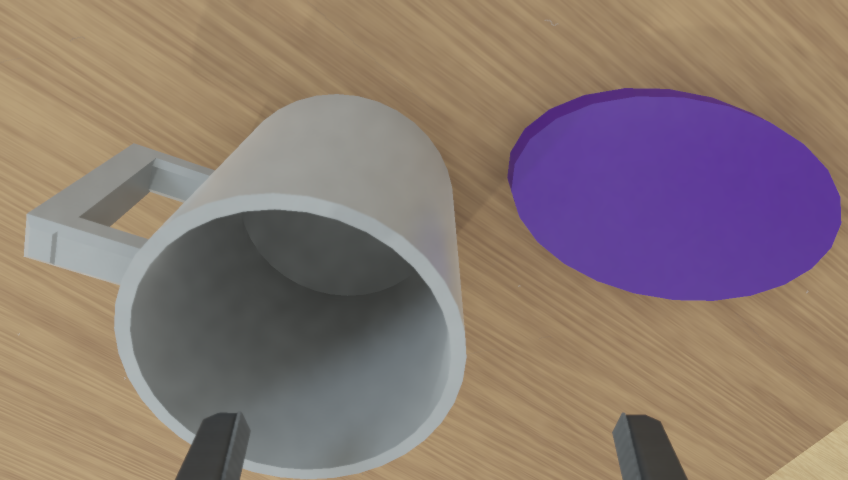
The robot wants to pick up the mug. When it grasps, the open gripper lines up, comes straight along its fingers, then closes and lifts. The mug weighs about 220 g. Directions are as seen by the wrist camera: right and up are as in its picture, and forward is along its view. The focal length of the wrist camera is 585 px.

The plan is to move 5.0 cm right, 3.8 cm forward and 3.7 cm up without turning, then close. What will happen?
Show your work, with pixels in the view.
Open fingertips: [470, 243] and [753, 243]
Their height above the table: 5.2 cm
Way in: a finger hits the mug at [460, 378].
Answer: A finger hits the mug on the way in.
